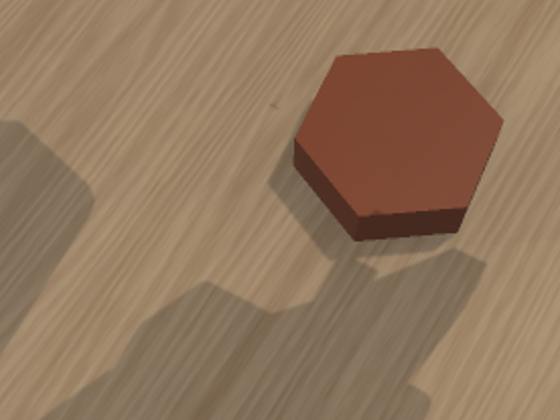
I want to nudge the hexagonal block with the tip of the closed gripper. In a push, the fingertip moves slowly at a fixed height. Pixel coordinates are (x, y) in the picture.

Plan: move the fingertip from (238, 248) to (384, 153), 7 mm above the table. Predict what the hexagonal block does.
It slides along with almost no turn.
